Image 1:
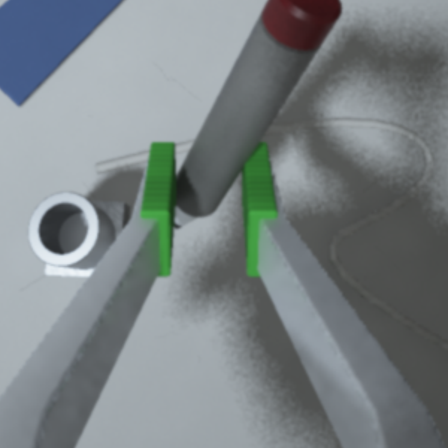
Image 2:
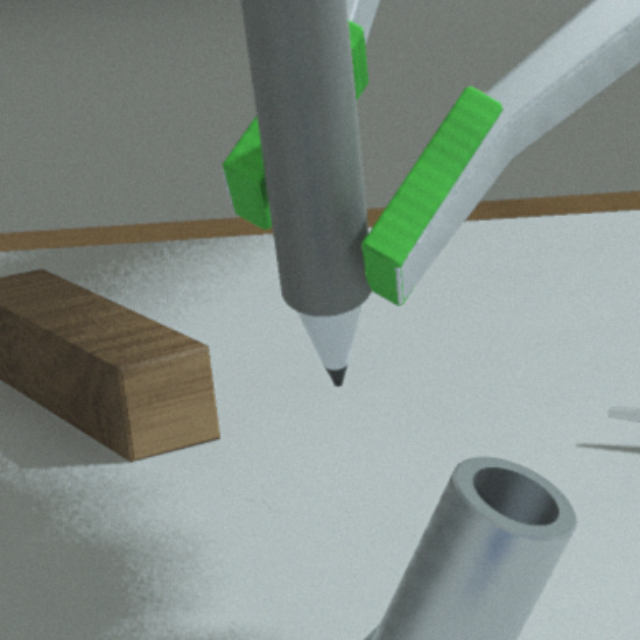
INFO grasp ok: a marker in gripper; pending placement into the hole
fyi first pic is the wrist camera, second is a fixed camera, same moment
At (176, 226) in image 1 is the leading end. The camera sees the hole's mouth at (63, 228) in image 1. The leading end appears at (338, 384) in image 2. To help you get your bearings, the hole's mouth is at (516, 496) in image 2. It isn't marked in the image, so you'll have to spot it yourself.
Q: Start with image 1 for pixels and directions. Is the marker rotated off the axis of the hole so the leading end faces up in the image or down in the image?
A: Down

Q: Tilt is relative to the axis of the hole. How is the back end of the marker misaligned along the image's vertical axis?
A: Tilted up

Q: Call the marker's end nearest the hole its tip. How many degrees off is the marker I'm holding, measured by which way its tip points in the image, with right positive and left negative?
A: -17°

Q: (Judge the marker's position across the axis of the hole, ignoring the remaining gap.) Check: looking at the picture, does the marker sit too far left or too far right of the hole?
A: Too far right
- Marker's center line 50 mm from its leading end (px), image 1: (234, 126)
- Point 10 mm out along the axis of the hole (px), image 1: (56, 225)
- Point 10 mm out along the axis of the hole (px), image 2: (543, 442)
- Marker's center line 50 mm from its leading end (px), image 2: (305, 105)
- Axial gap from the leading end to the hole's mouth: 1 mm
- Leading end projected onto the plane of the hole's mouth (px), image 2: (335, 392)
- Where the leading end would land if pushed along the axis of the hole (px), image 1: (176, 227)
